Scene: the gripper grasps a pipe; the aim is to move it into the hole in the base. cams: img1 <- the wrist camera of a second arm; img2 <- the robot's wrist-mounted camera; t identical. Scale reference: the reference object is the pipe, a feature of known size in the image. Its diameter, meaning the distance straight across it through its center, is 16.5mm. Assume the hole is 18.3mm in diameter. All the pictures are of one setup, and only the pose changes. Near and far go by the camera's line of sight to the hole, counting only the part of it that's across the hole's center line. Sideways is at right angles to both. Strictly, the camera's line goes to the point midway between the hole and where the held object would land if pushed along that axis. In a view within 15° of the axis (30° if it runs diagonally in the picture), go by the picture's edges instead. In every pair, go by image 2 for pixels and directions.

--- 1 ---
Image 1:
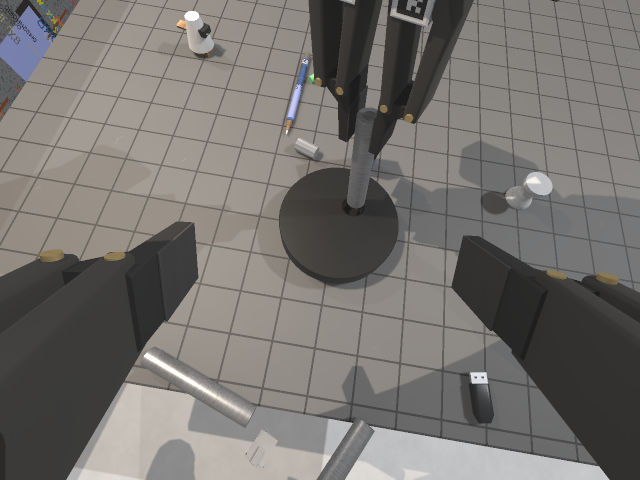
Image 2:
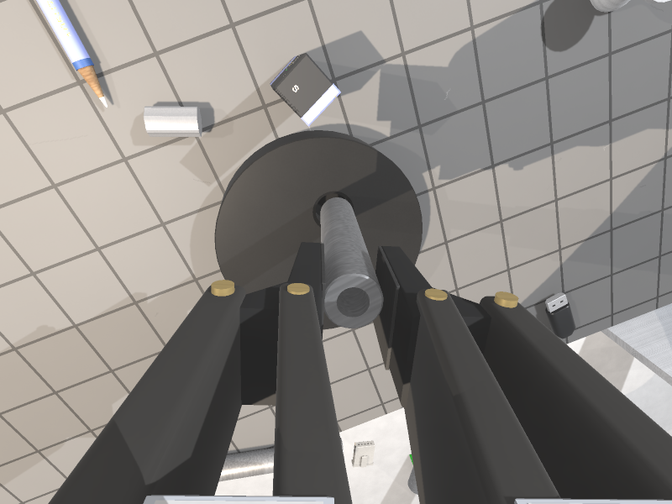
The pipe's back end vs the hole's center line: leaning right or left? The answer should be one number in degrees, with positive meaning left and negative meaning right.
4
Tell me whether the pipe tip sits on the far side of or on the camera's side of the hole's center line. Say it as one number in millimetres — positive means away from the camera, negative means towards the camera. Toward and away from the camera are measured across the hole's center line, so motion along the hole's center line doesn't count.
-1.7
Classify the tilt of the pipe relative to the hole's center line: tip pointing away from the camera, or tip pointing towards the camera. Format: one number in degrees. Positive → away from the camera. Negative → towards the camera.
8
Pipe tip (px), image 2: (336, 213)
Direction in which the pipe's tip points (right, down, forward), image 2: [-0.04, -0.33, 0.94]

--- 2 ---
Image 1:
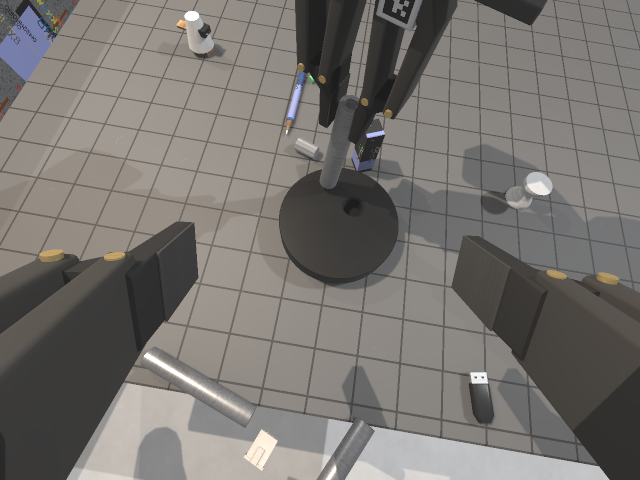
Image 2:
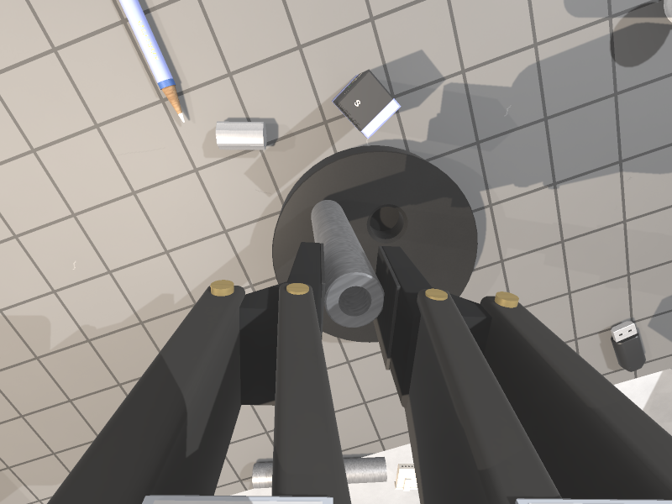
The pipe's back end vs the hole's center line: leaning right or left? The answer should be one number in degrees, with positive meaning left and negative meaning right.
-4
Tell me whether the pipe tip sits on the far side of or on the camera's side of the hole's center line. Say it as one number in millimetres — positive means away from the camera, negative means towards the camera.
-16.8
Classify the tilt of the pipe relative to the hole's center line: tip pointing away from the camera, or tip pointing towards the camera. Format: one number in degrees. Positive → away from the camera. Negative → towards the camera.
2
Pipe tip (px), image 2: (327, 216)
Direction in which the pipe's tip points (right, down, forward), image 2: [-0.10, -0.32, 0.94]
